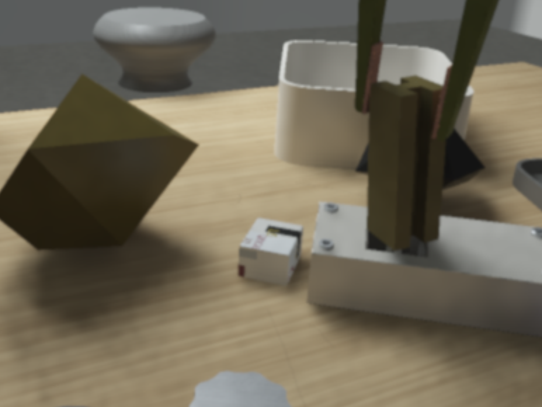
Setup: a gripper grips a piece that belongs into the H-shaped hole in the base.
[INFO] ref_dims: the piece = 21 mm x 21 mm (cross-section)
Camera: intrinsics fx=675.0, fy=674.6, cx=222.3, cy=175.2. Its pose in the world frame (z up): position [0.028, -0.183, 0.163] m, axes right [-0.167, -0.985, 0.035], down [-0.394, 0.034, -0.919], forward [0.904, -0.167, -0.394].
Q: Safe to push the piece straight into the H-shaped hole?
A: No. Swing the piece's back end 7 deg right and 8 deg to the near side, pivoting on its tip. Twist it 33 deg clockwise, as seen from its back end. Shift the piece 2 mm left and 2 mm to the far side. Then slide it straight in.

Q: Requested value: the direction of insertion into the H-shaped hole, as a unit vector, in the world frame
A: [0.16, -0.06, -0.99]

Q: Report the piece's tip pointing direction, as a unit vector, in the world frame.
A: [-0.01, -0.10, -0.99]

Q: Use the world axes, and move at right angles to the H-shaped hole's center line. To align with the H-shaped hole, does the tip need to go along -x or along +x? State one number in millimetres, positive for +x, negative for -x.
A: 3

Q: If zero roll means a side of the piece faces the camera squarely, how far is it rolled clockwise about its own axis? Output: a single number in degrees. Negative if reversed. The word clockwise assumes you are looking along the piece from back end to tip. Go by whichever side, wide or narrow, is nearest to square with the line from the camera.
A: -35

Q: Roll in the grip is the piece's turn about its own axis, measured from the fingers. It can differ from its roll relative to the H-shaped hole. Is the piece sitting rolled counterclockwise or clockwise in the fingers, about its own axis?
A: Clockwise

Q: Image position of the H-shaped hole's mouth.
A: [396, 234]

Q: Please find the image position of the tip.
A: [402, 234]

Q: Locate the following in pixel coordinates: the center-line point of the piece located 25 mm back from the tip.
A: [404, 179]

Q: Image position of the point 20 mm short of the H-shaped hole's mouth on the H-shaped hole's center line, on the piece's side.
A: [403, 195]

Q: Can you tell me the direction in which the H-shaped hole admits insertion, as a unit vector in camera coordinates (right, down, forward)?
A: [0.00, 0.84, 0.54]

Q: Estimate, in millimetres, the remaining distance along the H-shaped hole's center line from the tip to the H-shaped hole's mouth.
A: 3 mm

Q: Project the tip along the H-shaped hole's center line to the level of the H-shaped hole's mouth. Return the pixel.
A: [401, 238]

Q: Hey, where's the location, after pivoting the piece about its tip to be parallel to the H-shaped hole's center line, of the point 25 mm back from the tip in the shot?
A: [411, 183]
